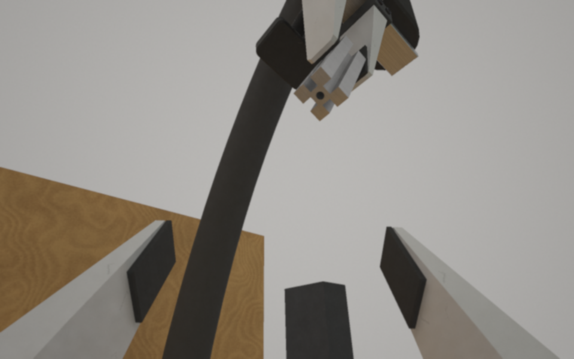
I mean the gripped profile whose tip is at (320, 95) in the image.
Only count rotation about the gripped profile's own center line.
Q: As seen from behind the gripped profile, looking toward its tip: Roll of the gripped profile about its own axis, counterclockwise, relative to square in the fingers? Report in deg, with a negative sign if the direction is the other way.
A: -0.8

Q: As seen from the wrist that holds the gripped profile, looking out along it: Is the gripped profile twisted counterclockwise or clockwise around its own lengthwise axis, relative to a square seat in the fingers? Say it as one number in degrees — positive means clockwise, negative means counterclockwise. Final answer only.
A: 0.8
